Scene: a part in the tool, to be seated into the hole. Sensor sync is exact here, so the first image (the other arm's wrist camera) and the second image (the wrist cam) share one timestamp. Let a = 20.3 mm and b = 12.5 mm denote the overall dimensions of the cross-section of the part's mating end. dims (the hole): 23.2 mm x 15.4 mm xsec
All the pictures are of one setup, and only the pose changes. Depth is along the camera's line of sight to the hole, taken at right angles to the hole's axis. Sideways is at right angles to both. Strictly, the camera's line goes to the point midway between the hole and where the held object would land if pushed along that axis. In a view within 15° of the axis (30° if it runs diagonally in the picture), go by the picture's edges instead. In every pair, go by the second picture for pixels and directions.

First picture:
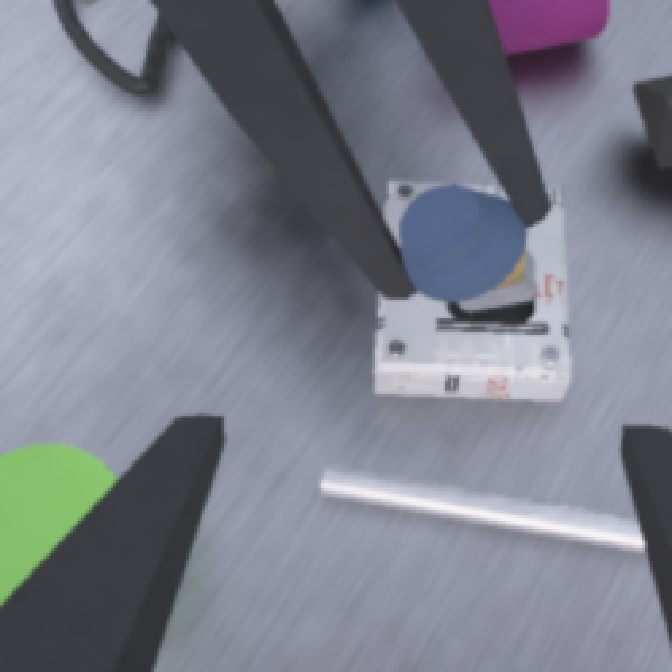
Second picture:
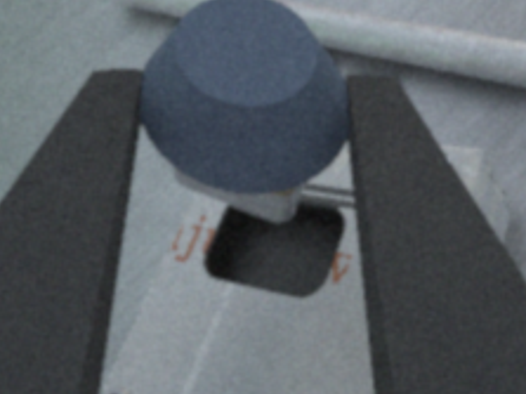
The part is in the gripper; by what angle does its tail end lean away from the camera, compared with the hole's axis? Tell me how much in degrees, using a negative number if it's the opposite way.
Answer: -23
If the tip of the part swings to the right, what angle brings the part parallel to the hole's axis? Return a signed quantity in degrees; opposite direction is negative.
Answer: 16
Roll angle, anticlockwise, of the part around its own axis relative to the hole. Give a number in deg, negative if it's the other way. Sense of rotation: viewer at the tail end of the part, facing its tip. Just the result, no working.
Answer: 1
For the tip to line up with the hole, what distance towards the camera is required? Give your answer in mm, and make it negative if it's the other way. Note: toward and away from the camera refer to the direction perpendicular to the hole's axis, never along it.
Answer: 3.2
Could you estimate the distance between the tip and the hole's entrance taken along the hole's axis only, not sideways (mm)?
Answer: 14.0

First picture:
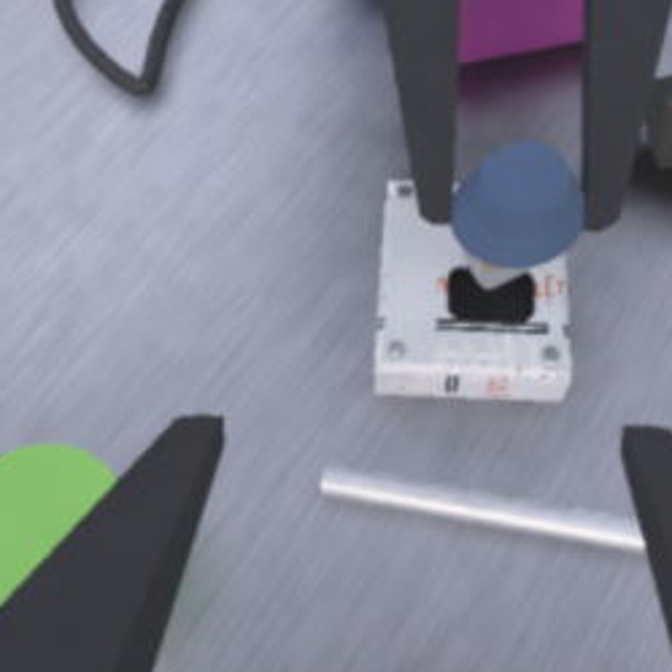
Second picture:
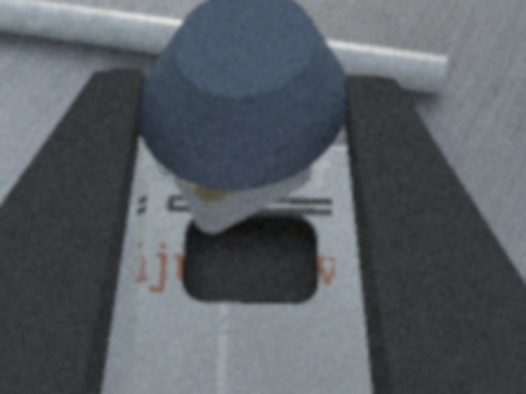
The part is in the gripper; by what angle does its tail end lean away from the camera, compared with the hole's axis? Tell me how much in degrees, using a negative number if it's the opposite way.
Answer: 2
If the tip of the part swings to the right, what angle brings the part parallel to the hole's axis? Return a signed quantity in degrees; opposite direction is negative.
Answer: 0
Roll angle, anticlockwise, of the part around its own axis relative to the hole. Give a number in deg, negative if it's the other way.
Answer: 31
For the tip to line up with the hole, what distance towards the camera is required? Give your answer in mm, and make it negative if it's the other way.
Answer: 1.8
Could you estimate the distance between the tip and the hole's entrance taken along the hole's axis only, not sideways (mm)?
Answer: 25.7

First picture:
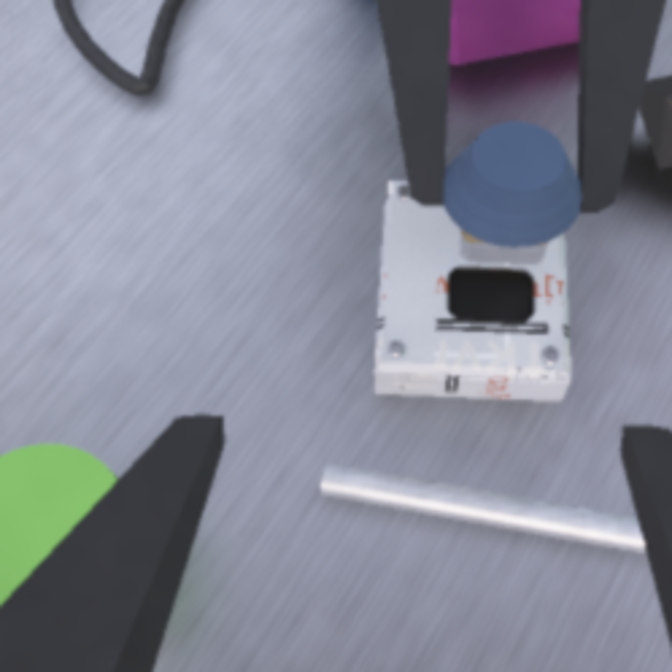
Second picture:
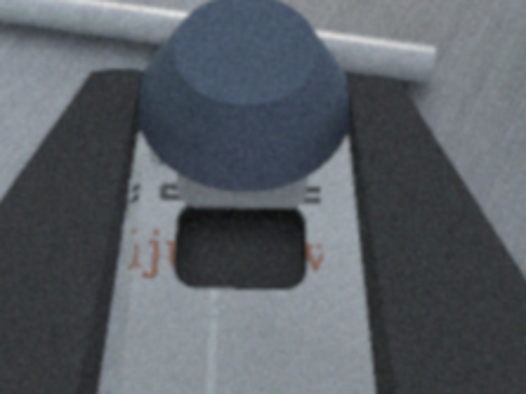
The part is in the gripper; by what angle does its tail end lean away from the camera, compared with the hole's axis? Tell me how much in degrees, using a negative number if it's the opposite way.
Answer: 0
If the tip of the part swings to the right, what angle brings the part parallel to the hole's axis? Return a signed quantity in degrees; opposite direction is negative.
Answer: 0
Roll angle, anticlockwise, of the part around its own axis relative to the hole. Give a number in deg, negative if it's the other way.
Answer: 0
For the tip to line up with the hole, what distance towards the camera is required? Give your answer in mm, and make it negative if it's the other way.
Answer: 0.0
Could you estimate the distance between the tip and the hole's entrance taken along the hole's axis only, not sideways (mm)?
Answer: 28.8

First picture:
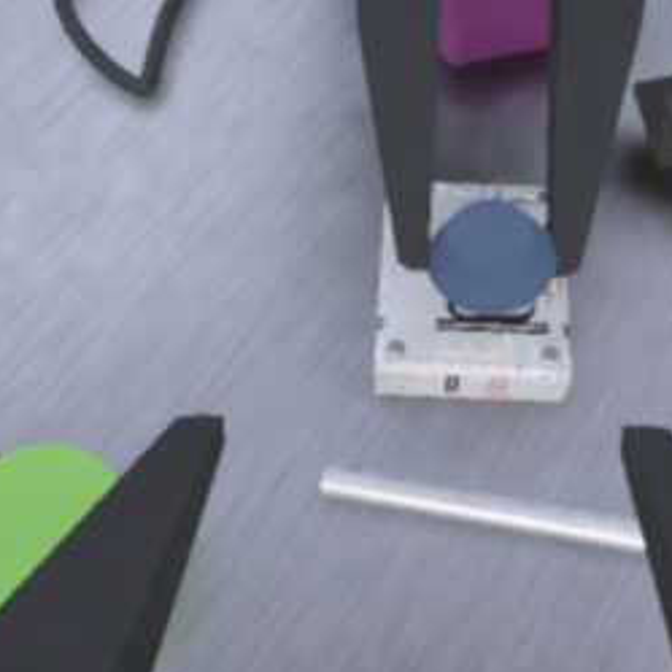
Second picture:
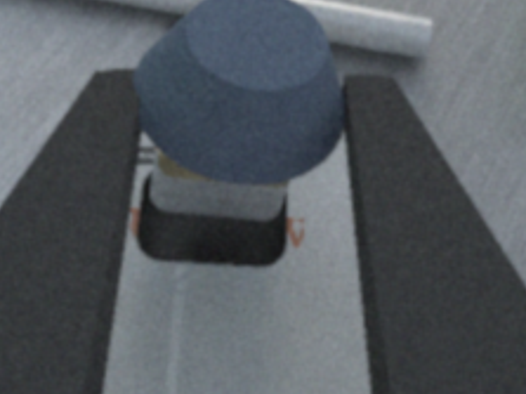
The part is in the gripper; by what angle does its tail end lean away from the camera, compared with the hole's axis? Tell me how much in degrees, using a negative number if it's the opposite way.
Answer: 4
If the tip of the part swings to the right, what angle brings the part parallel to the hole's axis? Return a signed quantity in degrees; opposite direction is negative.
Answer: 6
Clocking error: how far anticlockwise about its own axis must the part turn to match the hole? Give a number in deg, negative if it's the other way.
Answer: -1
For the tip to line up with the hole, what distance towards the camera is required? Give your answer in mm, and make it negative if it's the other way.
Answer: 2.8
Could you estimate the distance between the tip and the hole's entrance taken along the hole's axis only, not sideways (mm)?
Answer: 5.8
